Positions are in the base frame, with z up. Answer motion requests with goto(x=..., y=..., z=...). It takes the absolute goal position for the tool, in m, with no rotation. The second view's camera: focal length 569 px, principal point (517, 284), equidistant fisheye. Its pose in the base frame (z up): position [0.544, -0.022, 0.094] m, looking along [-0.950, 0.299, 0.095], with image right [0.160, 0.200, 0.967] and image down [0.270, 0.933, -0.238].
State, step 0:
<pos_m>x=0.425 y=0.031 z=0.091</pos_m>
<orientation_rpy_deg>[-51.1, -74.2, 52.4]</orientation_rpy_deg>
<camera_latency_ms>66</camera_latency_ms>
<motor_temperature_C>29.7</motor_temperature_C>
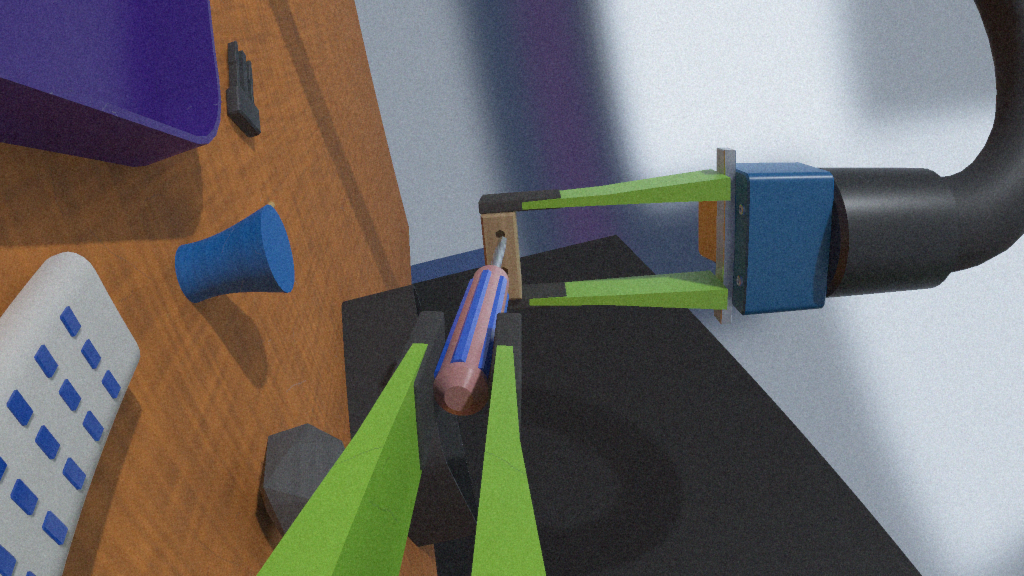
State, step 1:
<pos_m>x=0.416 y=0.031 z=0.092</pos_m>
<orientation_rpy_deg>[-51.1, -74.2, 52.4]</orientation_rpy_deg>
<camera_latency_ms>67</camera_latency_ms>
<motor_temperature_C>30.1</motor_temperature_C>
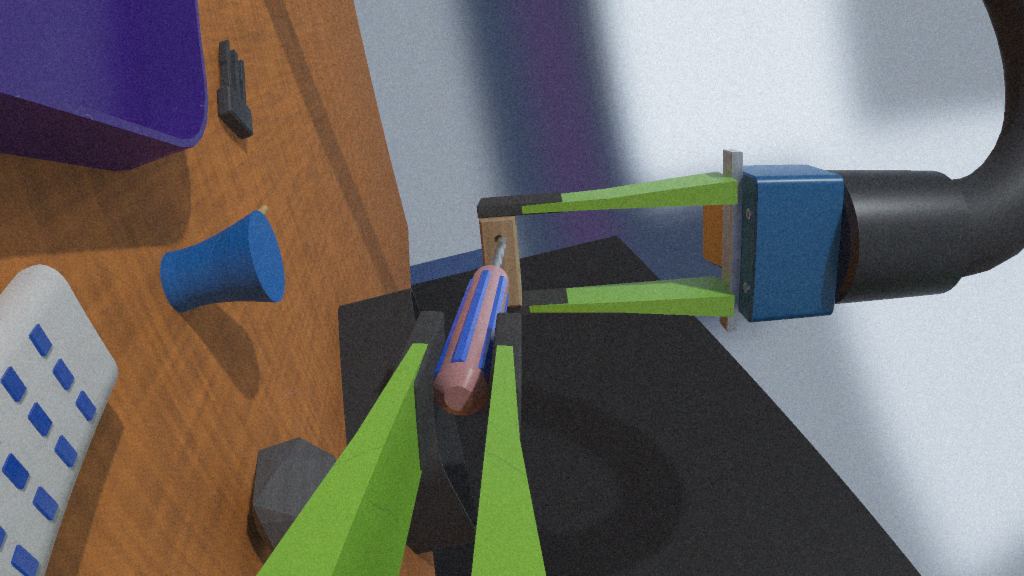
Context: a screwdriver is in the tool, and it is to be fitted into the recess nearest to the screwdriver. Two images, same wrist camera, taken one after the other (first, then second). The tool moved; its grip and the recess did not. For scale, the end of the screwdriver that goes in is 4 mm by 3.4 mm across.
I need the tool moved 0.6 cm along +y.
goto(x=0.416, y=0.037, z=0.092)
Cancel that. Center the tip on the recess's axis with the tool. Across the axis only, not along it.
goto(x=0.416, y=0.032, z=0.090)
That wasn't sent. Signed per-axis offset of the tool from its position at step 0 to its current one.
x=-0.009 y=0.000 z=0.001
